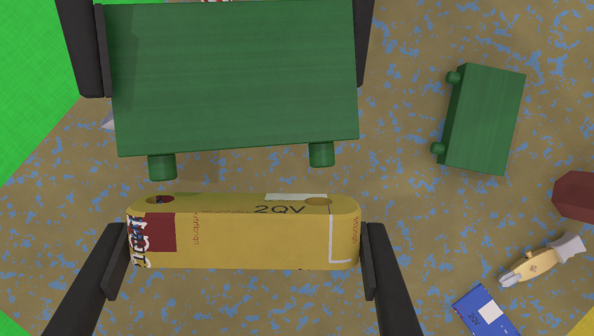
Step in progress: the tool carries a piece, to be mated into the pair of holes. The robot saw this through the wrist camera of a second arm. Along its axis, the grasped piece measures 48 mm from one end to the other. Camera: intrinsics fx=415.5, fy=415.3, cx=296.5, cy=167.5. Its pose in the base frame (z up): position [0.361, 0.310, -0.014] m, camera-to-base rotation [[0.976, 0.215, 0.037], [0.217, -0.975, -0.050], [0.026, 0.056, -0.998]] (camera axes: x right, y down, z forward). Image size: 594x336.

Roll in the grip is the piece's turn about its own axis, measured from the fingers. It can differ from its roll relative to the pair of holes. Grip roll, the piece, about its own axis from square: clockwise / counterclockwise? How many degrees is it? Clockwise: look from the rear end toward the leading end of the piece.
16.3° clockwise
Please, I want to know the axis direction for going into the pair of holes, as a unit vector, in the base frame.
[0.21, -0.96, -0.18]
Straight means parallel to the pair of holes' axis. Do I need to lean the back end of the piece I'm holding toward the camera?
Yes.
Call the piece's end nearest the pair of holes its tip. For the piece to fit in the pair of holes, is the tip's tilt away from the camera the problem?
No
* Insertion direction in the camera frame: [-0.01, 0.97, 0.24]
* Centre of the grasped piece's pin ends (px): (245, 173)
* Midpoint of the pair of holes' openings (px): (239, 200)
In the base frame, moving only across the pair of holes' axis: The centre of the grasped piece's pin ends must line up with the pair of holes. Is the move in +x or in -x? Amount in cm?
0.17 cm -x
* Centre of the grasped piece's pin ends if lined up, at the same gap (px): (238, 175)
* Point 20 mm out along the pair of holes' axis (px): (237, 134)
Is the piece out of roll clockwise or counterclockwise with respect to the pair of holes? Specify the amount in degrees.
9.9° counterclockwise
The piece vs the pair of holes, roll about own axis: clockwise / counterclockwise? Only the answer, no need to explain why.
Counterclockwise
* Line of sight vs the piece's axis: 84.4°
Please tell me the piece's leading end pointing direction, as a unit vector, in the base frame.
[0.29, -0.96, -0.04]
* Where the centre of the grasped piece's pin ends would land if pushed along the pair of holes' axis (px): (245, 197)
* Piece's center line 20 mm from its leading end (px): (239, 106)
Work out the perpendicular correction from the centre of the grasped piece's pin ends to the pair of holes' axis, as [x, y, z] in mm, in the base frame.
[-1.7, -0.8, 2.4]
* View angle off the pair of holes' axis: 72.0°
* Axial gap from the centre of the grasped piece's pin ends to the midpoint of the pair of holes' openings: 0.78 cm
